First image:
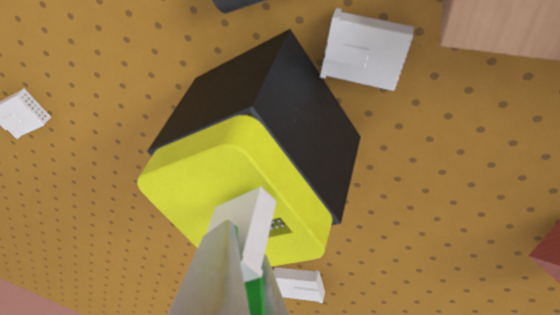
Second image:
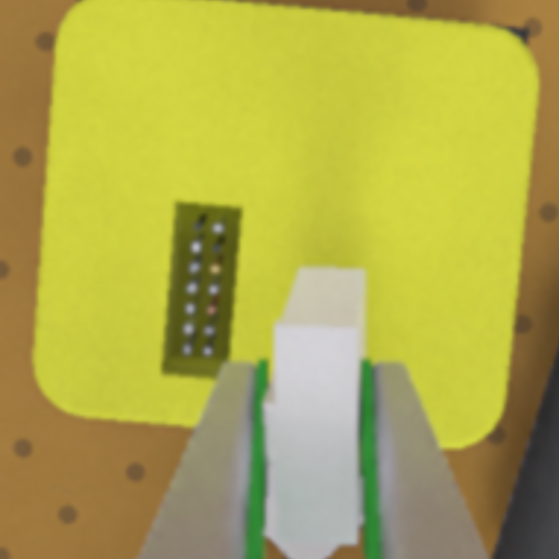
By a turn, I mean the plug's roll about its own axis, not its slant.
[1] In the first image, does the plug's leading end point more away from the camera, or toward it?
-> away
